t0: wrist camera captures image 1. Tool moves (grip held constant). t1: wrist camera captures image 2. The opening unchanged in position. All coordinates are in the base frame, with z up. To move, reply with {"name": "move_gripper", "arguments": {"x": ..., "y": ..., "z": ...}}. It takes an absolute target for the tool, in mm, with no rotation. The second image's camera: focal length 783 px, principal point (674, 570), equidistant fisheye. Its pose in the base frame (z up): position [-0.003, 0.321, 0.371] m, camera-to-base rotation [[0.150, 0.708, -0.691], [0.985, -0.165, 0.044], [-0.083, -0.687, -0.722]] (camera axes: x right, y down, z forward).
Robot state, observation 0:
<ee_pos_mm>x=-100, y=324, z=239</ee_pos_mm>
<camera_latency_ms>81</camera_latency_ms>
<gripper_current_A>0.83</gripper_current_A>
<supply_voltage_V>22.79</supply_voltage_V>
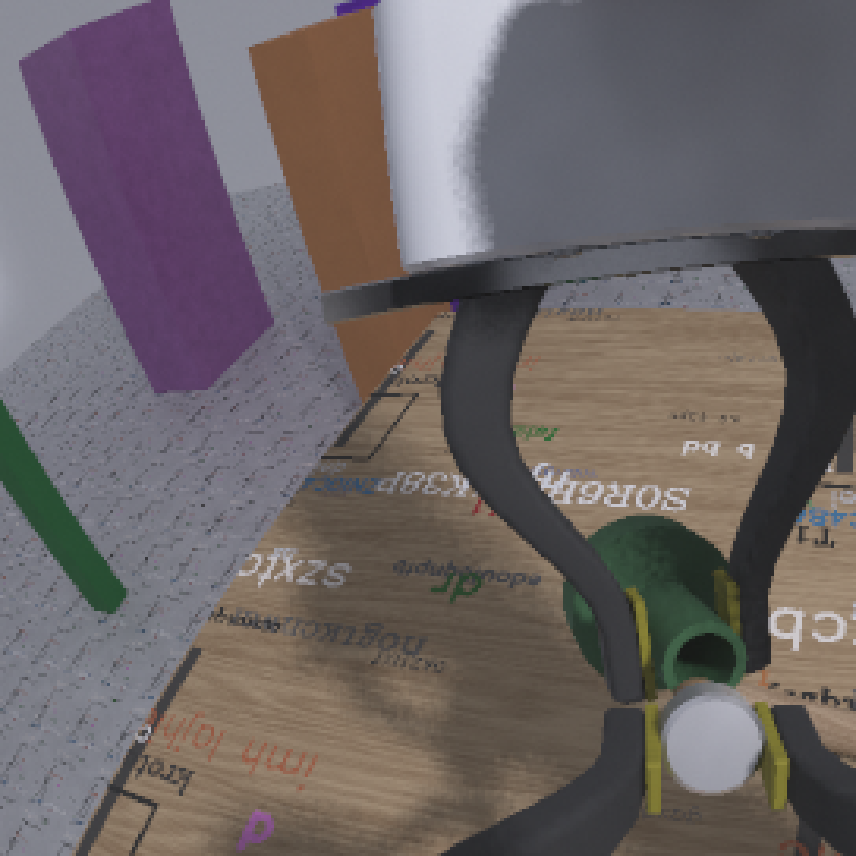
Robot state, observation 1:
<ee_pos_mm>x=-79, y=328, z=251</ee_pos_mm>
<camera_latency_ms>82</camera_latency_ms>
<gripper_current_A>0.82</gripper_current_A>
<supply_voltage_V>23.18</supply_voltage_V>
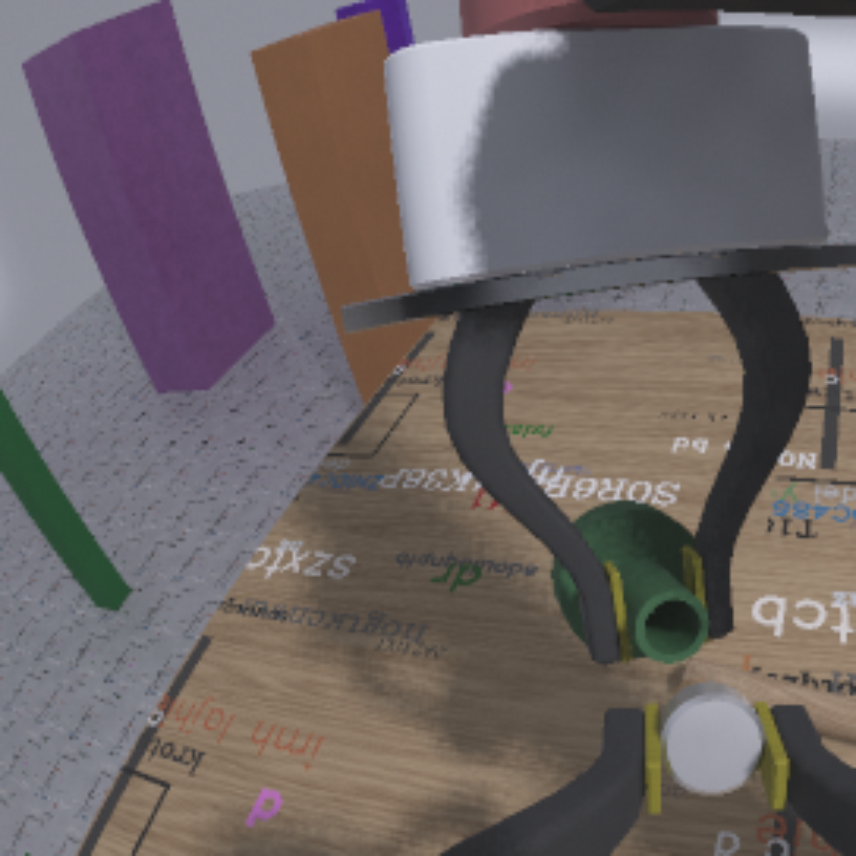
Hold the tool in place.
{"name": "move_gripper", "arguments": {"x": -79, "y": 328, "z": 251}}
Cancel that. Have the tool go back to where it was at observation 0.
{"name": "move_gripper", "arguments": {"x": -100, "y": 324, "z": 239}}
